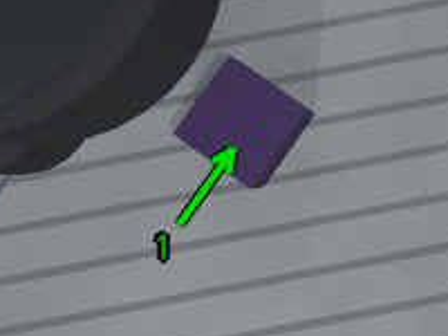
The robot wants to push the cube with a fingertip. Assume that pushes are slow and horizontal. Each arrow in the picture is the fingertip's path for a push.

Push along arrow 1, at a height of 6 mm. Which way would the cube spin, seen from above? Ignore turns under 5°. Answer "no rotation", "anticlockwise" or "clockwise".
no rotation
